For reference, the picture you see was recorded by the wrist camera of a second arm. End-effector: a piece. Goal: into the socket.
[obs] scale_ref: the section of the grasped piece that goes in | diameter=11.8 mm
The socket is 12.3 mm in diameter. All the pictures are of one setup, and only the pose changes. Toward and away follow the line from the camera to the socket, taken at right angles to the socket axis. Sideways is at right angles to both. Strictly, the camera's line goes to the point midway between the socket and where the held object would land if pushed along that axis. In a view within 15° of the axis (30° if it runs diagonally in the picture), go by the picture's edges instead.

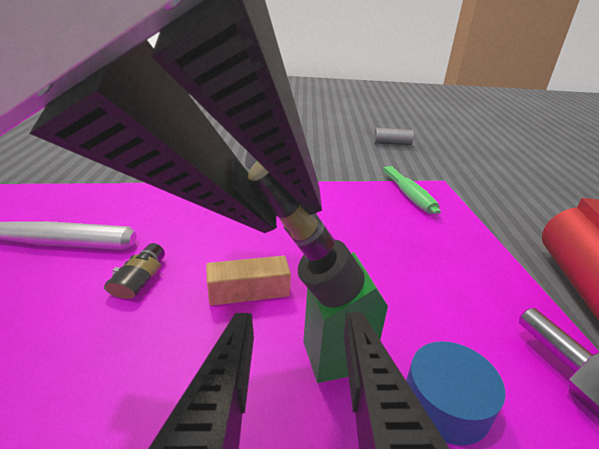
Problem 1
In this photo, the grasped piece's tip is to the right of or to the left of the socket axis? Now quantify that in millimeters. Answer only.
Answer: 2.3 mm right
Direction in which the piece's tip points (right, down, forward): [0.53, 0.72, 0.44]

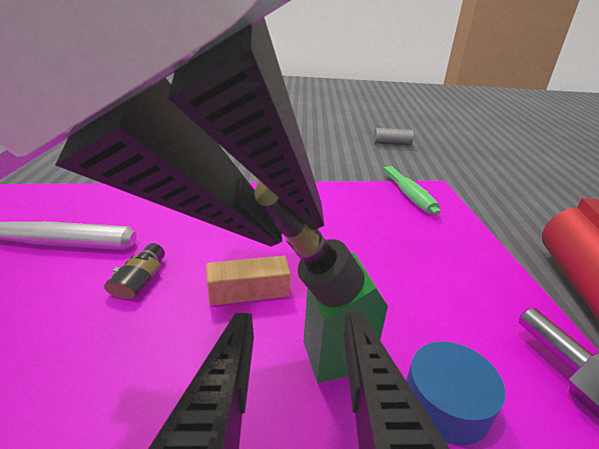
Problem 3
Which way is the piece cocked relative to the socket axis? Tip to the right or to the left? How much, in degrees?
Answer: 0°
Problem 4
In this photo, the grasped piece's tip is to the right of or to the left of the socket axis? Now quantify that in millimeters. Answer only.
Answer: 0.0 mm
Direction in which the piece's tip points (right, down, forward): [0.48, 0.65, 0.59]

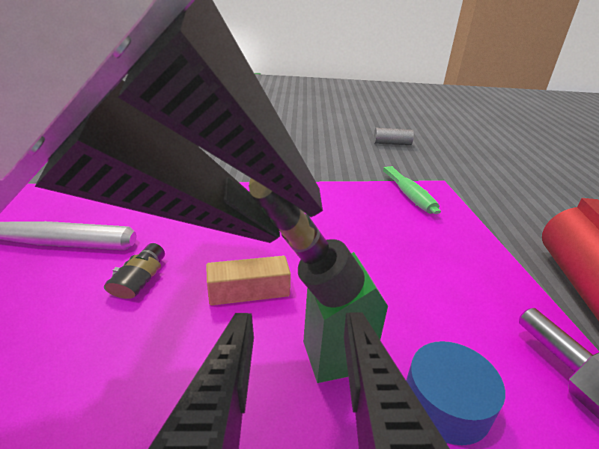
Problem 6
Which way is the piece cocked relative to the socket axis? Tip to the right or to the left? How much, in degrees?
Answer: 0°
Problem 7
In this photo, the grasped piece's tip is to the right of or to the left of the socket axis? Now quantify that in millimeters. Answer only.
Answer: 0.0 mm
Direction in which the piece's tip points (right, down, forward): [0.48, 0.65, 0.59]

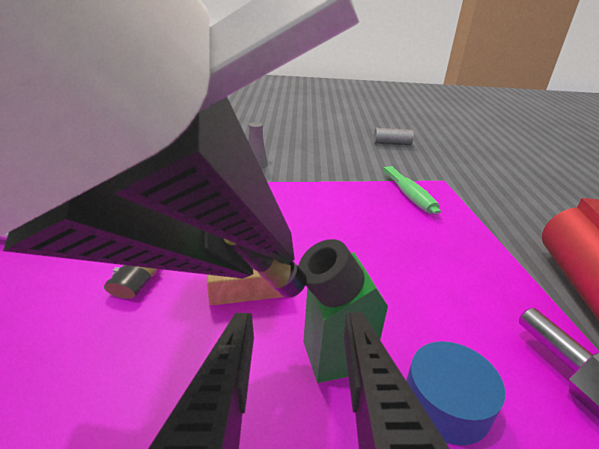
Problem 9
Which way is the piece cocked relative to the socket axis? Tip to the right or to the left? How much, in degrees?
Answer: 3° right
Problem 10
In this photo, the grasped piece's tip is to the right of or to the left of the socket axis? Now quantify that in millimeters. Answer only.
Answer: 13.8 mm left
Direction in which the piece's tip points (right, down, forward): [0.51, 0.61, 0.61]

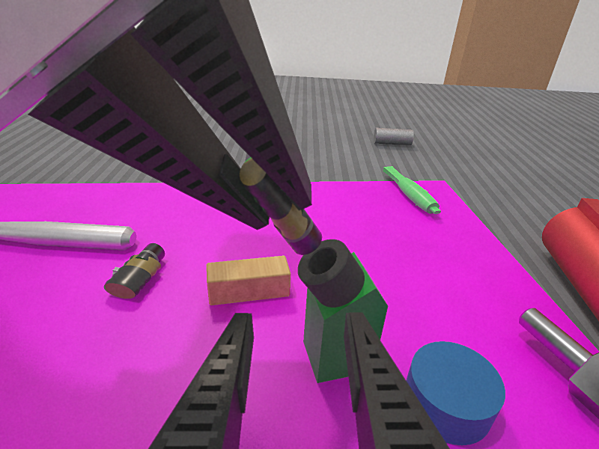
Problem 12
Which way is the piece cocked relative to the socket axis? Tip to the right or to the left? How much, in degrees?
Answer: 0°
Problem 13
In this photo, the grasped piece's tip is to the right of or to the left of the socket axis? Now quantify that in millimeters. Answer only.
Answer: 0.1 mm right
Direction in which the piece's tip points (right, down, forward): [0.48, 0.65, 0.59]

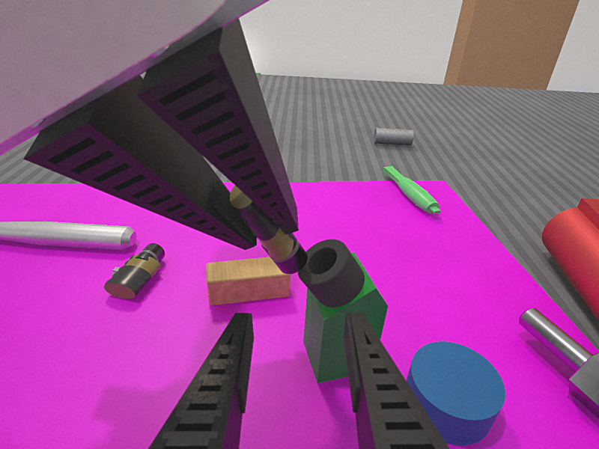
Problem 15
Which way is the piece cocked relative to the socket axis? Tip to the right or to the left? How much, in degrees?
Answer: 3° left
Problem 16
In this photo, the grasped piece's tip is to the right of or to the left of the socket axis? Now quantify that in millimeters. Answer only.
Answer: 8.6 mm left
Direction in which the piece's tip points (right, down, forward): [0.45, 0.68, 0.58]
